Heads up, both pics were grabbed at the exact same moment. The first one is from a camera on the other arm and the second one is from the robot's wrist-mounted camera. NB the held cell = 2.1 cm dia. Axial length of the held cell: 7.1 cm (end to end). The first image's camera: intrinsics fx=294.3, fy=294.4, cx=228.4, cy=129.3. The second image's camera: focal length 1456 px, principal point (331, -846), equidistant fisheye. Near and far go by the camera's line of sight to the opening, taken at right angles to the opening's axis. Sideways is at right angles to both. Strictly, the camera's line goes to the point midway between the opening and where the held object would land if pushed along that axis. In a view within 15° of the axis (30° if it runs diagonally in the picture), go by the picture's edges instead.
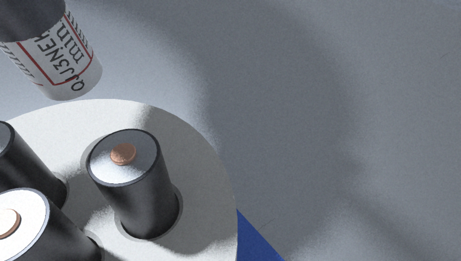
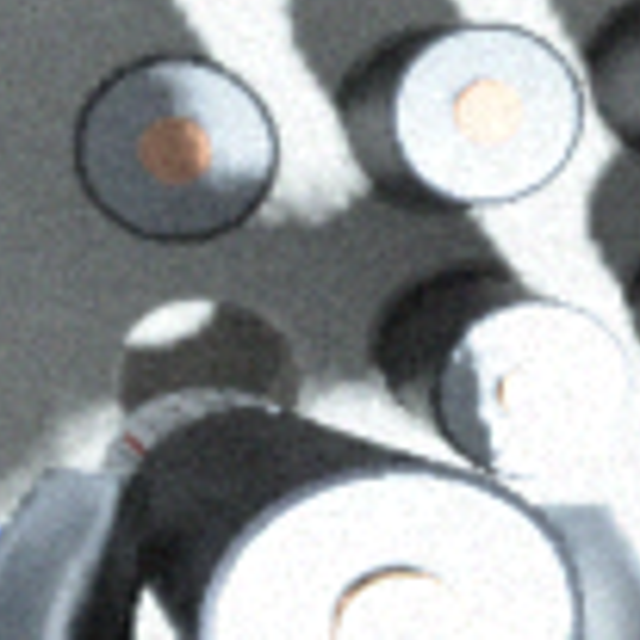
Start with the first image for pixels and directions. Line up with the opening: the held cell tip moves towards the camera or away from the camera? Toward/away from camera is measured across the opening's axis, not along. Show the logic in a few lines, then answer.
Tip at (72, 76), opening at (111, 155)
Gap along the axis ≈ 40.3 mm
Pushed straight in, it lands at (109, 148)
Its miss has a component of 7.2 px away from the camera
Scale that way ≈ 1.71 px/mm
Offset = 7.2 / 1.71 = 4.2 mm
=> Towards
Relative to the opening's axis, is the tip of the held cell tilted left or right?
Right
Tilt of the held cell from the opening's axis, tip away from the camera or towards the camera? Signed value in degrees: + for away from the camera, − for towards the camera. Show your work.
If it were straight, the held cell would be seen about 56° from end-on
It's seen about 50° from end-on
Its tail end leans 56 - 50 = 6° towards the camera, so its tip points away from the camera
=> 6
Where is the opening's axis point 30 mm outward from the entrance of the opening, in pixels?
(85, 106)
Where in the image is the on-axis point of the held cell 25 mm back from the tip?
(24, 13)
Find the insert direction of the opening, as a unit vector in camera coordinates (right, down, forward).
[0.01, 0.65, 0.76]
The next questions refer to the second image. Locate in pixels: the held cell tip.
(208, 484)
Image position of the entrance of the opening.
(206, 384)
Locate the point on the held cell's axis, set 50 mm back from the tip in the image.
(318, 569)
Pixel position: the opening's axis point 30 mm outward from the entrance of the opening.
(212, 428)
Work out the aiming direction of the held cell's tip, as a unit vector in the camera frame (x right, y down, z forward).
[-0.21, 0.70, 0.68]
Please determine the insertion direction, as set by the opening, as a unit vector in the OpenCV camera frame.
[-0.09, 0.63, 0.77]
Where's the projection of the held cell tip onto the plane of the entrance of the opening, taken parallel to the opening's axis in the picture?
(201, 414)
